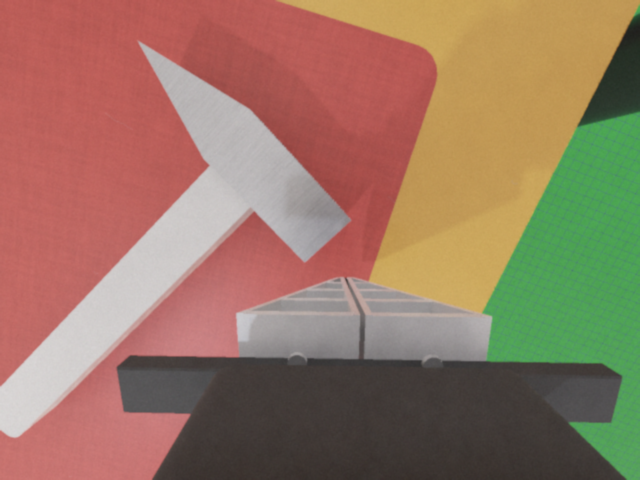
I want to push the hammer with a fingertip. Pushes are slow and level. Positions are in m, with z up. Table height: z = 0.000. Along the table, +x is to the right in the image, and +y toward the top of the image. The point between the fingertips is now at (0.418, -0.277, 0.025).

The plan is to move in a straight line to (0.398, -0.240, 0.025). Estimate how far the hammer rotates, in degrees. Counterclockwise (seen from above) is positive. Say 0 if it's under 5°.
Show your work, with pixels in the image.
The push goes from (345, 293) to (305, 220).
In the image, it goes mostly up.
The center of mass is at (246, 185). Projected to the push's height, it's at (240, 185).
The push's line passes right of the center of mass.
Pushing up, right of the center of mass, turns it counterclockwise.
Answer: 10

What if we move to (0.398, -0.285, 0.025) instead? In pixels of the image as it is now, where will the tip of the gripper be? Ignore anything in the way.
(305, 307)
